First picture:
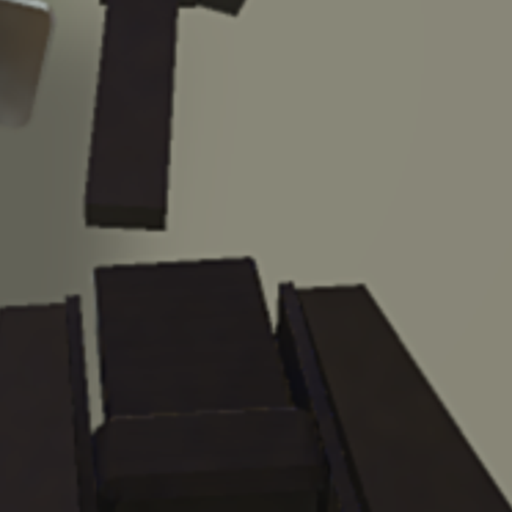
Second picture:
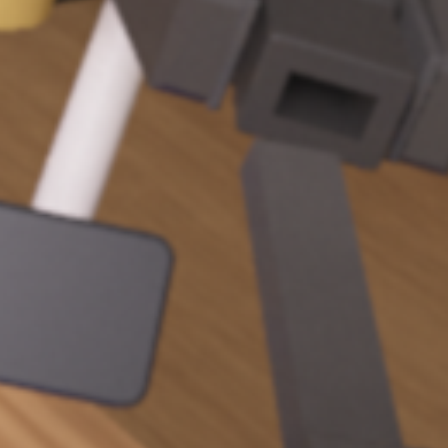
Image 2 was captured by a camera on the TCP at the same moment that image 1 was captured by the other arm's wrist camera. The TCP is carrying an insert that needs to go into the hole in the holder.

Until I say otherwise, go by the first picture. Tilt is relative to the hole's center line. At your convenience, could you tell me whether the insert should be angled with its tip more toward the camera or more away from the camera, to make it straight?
Toward

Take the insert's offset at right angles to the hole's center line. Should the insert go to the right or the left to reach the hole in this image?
The right

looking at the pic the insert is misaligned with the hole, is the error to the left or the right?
to the left

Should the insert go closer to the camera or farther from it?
Farther

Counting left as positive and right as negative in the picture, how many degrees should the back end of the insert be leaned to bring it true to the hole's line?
11°
